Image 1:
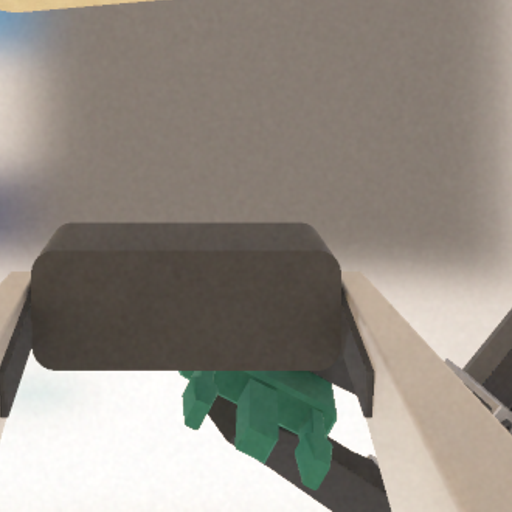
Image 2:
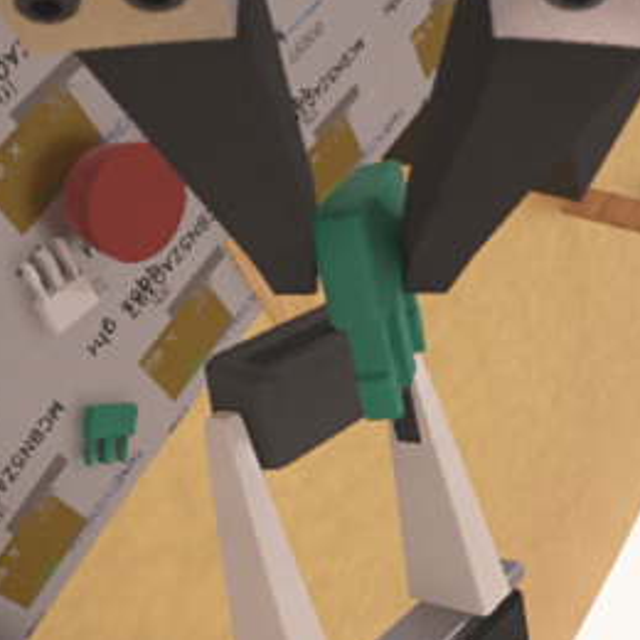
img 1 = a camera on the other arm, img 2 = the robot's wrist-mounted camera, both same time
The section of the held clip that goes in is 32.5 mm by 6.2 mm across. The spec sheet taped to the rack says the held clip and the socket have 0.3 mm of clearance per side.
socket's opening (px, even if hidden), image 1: [208, 284]
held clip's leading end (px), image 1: [256, 445]
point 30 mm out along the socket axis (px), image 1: [204, 244]
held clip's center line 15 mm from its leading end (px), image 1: [257, 403]
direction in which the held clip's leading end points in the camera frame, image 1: [-0.09, 0.16, -0.98]
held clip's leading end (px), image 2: [398, 380]
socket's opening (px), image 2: [305, 337]
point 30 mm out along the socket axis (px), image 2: [292, 202]
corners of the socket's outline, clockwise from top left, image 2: [240, 360], [342, 311], [365, 316], [262, 367]
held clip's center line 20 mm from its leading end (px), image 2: [377, 279]
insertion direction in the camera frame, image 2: [0.07, 0.88, 0.46]
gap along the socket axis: 1.1 mm
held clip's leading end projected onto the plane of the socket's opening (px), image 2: [398, 386]
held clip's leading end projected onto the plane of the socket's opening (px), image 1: [257, 448]
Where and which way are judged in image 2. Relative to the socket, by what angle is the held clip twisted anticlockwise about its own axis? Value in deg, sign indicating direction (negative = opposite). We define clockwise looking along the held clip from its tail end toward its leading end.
26
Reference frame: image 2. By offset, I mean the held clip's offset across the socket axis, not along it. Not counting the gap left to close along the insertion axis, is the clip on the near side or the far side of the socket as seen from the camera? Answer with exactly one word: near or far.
near
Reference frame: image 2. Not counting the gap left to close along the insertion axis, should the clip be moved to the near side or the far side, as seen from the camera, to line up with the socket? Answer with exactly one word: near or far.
far
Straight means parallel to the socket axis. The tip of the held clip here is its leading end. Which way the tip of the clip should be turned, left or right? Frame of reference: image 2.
It should be turned to the left.
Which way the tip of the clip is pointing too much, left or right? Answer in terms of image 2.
It points too much to the right.
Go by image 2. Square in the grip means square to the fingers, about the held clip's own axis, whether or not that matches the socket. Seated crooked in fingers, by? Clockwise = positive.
+13°
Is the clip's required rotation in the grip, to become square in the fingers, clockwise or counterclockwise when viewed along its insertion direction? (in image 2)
Counterclockwise
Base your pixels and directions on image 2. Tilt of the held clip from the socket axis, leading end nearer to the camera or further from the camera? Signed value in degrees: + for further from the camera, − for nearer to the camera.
0
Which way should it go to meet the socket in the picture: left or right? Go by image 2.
Left
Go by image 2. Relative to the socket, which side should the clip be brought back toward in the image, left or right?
Left
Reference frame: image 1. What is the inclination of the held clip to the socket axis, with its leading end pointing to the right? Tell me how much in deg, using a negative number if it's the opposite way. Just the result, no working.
-6
